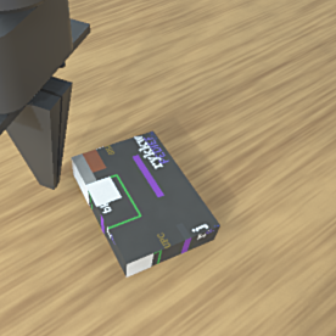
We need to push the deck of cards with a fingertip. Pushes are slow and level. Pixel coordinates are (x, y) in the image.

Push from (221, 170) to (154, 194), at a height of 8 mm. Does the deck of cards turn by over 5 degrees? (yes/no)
no
